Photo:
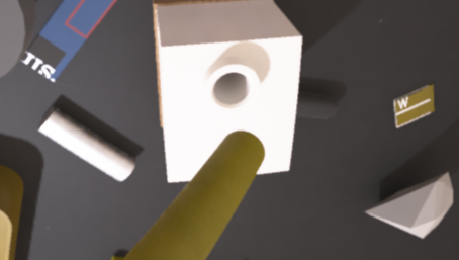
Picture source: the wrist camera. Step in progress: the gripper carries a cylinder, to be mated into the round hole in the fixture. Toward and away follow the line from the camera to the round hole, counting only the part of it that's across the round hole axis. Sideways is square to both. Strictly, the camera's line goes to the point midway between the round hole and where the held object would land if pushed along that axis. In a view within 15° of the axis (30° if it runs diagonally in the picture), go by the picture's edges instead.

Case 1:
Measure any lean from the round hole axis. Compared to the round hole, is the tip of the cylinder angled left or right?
Right.

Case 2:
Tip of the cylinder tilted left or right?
Right

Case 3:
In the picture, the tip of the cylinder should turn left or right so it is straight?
left

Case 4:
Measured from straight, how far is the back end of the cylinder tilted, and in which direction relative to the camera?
18°, toward the camera

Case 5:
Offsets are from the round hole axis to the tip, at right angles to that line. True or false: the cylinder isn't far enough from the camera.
True

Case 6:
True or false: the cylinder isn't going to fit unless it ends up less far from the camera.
False

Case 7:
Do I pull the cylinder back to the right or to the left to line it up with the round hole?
right

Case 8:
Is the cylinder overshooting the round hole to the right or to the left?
left
